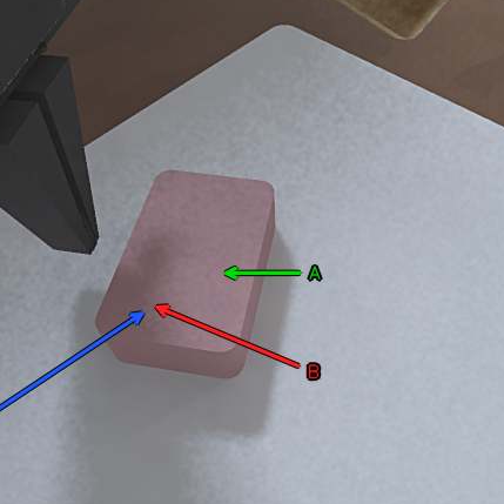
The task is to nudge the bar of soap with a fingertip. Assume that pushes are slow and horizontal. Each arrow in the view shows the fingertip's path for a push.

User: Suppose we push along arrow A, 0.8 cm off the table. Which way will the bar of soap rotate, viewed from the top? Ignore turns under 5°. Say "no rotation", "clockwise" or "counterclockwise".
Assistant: no rotation
